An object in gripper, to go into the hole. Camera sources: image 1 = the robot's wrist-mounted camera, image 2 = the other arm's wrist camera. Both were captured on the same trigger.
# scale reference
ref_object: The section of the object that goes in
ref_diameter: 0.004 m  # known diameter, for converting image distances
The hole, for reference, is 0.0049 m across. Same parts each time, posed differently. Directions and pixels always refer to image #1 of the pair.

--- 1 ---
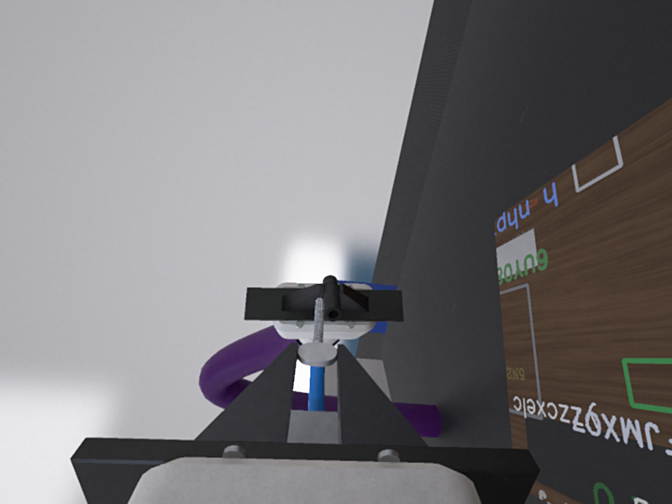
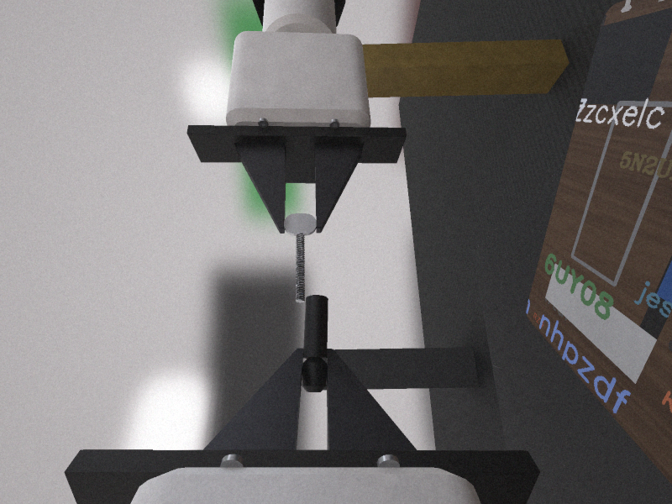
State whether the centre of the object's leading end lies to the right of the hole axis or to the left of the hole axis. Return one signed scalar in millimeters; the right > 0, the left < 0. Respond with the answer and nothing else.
-5.9
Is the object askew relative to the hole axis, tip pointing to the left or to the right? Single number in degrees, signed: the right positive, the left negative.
3

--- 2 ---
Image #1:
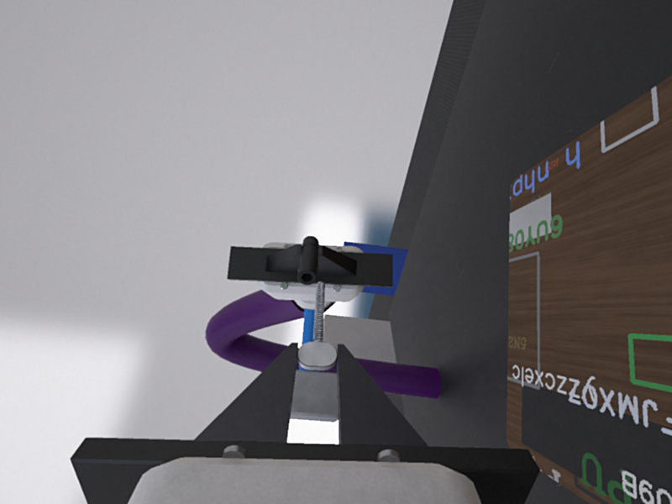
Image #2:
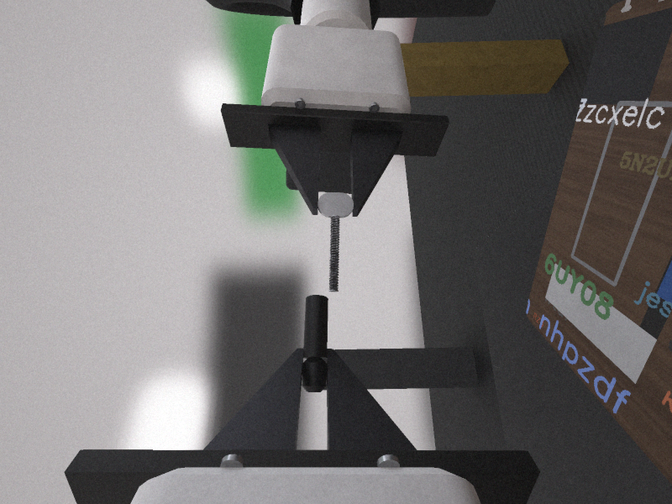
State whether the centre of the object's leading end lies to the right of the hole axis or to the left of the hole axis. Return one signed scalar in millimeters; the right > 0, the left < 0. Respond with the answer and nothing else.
6.4
